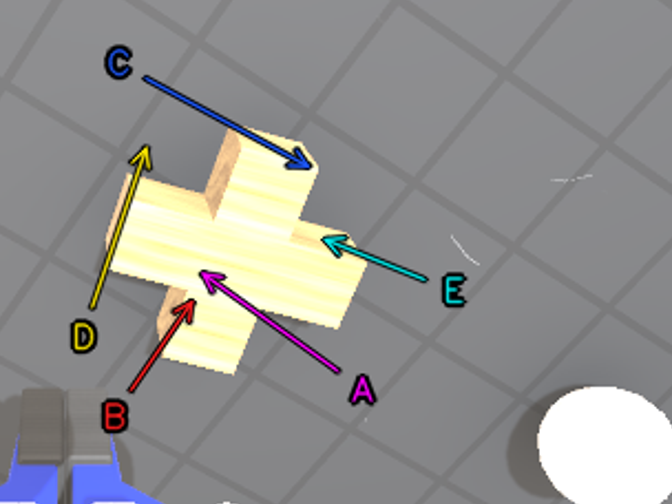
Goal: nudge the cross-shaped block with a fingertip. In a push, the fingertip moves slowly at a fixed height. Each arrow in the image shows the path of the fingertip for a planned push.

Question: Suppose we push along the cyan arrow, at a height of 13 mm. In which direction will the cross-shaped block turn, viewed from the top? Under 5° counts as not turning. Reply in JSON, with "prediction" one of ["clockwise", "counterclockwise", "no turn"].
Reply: {"prediction": "counterclockwise"}
